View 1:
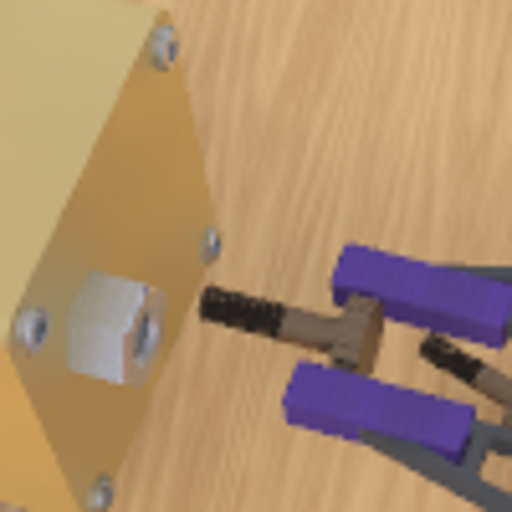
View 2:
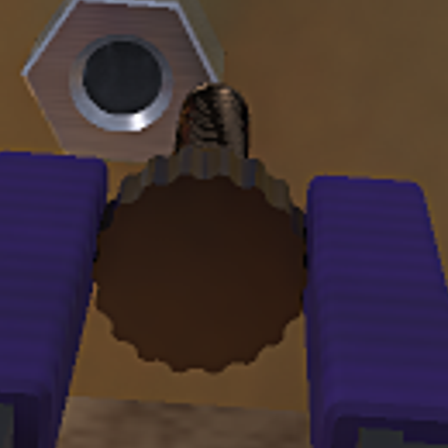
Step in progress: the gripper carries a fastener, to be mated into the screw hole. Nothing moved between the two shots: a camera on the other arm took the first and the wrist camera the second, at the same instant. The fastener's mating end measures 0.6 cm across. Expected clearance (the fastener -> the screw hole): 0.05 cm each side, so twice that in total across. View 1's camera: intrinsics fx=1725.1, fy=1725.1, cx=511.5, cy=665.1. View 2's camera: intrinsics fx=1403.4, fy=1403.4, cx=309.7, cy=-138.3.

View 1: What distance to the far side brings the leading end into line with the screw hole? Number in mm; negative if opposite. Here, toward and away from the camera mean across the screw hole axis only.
-3.8

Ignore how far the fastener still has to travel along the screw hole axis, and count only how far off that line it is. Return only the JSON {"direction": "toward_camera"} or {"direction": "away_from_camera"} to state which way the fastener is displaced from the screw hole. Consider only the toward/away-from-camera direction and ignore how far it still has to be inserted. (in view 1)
{"direction": "away_from_camera"}

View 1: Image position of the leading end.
[204, 302]

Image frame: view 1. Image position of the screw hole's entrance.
[146, 337]

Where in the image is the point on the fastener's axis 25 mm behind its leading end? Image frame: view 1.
[357, 343]

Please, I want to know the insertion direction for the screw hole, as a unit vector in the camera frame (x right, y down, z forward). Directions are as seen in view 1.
[-0.96, -0.27, 0.09]

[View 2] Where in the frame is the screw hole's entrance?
[121, 83]

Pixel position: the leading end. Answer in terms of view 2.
[214, 114]

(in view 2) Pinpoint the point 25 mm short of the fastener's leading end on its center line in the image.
[201, 258]

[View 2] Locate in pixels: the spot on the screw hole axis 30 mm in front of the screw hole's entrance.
[77, 244]

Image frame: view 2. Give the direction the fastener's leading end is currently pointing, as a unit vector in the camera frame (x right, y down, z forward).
[-0.03, -0.21, 0.98]

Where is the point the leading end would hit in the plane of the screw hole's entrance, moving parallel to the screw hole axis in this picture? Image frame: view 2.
[217, 85]

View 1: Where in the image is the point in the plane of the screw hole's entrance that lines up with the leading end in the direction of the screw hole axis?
[165, 291]

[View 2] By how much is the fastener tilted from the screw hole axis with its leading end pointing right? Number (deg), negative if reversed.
0.0
